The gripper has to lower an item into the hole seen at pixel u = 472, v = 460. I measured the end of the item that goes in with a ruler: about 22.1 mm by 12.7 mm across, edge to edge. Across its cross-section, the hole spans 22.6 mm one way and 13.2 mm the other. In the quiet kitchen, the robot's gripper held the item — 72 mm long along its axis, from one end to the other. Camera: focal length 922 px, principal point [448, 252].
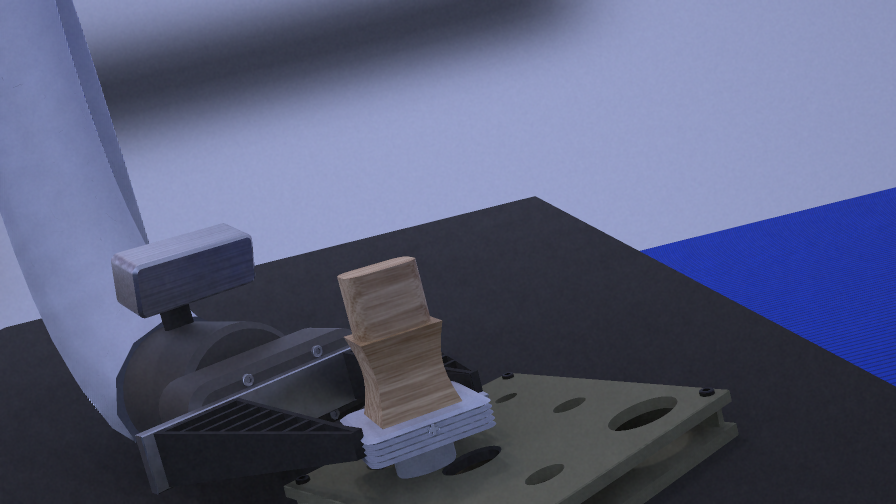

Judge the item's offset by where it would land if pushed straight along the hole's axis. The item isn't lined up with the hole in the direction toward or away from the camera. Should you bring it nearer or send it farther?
Nearer
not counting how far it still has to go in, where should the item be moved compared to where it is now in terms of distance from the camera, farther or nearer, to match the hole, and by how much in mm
nearer, 4 mm
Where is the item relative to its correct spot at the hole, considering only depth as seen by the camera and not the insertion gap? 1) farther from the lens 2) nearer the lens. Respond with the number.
1
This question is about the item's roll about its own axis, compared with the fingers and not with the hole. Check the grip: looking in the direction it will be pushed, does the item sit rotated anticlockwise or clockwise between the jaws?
It sits rotated clockwise between the jaws.
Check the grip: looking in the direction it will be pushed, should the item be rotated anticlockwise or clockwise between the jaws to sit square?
It should be rotated anticlockwise between the jaws.
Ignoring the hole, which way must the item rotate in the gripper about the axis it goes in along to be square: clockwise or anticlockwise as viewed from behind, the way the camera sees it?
anticlockwise
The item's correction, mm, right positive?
15 mm
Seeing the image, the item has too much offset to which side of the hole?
The left
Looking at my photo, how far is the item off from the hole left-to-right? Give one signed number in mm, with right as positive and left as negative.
-15 mm
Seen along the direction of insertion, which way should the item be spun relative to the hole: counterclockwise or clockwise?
It should be spun counterclockwise.
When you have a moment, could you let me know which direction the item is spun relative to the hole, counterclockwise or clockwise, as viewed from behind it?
Clockwise
